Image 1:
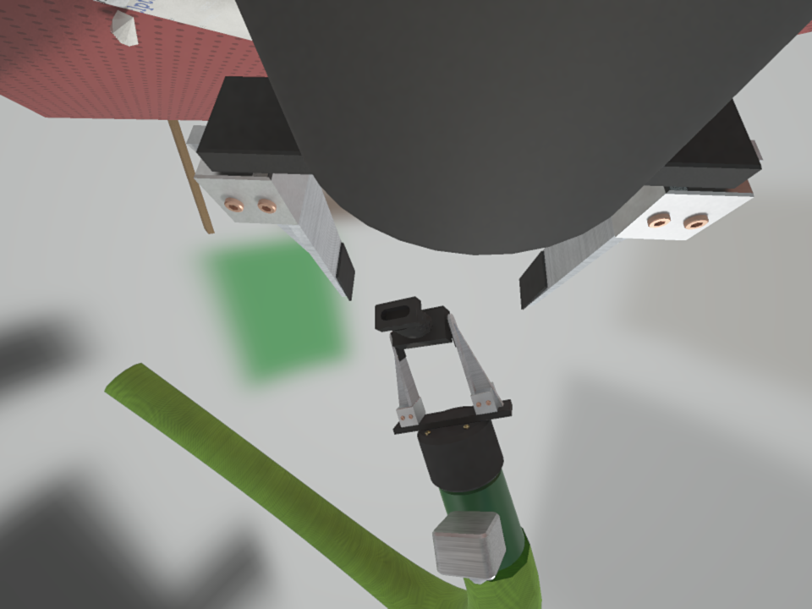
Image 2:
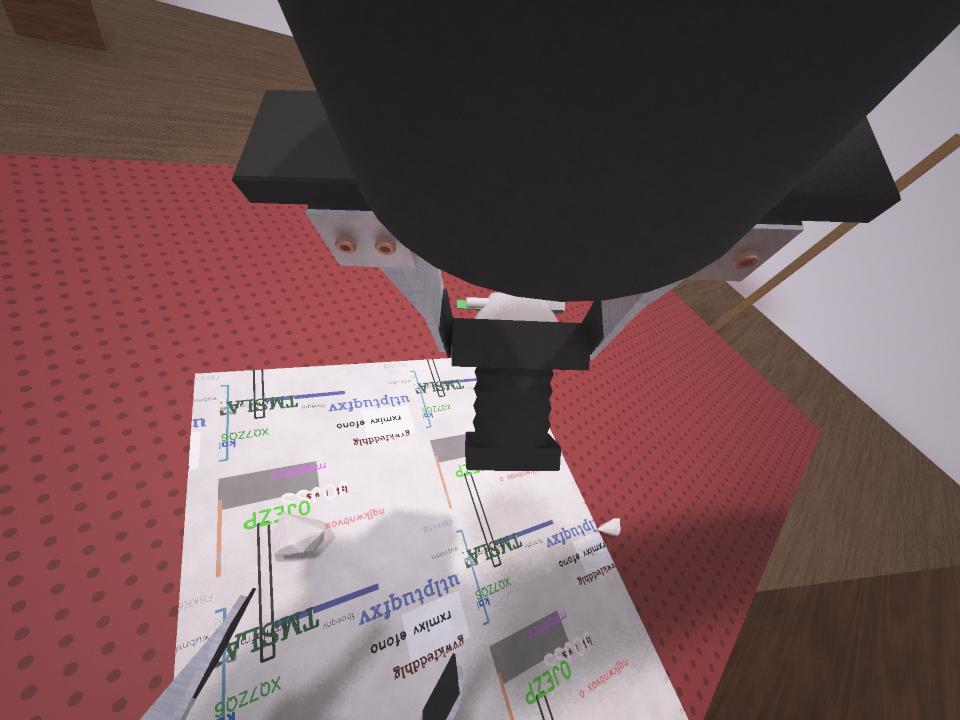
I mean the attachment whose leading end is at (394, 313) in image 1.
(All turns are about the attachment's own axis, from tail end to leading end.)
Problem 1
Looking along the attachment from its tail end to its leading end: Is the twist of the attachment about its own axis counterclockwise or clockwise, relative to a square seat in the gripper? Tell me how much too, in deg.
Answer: Counterclockwise, 7 degrees
